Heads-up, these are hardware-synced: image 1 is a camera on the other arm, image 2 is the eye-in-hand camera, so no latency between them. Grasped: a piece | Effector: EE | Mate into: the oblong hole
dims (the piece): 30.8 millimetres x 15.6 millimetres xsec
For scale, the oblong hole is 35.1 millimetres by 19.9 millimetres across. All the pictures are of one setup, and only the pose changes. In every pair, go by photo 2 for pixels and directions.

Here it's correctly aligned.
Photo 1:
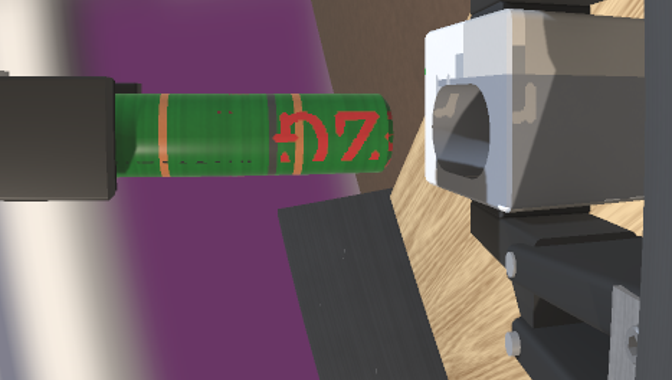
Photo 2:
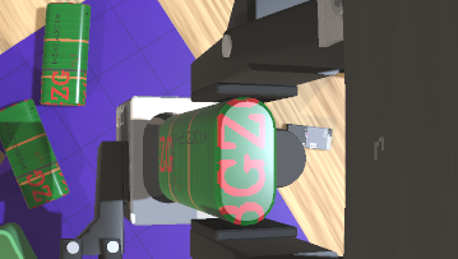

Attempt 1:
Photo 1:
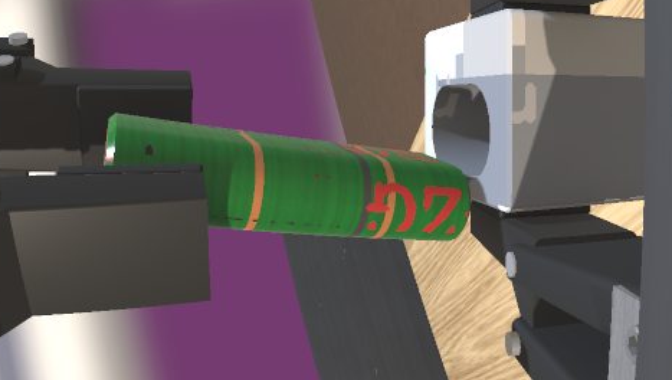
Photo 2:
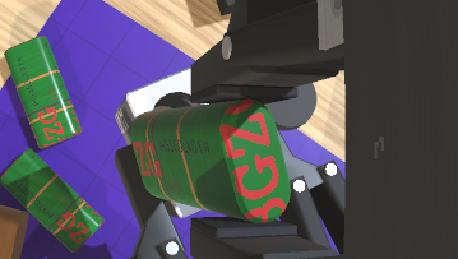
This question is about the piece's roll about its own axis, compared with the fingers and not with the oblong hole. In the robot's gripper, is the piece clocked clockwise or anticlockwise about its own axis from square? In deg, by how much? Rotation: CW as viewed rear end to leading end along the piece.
anticlockwise, 18°
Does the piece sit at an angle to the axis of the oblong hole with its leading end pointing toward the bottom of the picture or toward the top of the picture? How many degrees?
up, 6°
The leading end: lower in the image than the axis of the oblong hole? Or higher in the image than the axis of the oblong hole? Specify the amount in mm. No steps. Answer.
lower, 6.8 mm

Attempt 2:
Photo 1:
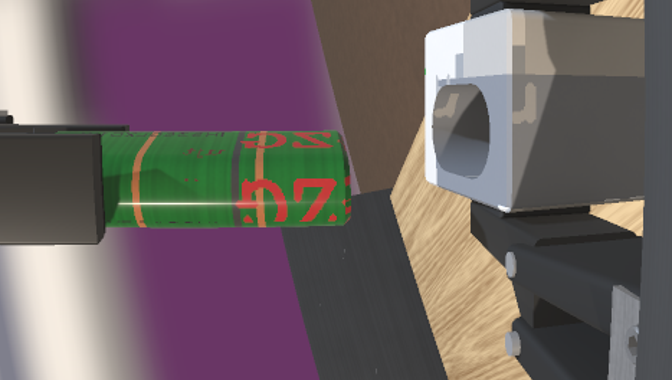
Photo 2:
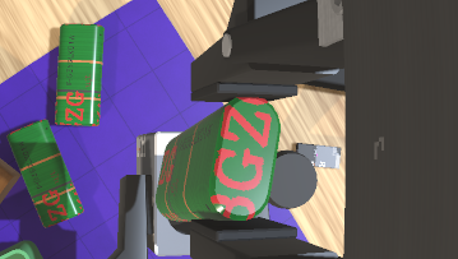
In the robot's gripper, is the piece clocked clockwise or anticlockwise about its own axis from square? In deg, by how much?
clockwise, 13°
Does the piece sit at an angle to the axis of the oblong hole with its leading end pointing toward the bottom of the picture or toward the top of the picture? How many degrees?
down, 7°
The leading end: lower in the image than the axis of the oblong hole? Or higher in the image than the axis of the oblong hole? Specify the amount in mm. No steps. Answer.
higher, 6.5 mm
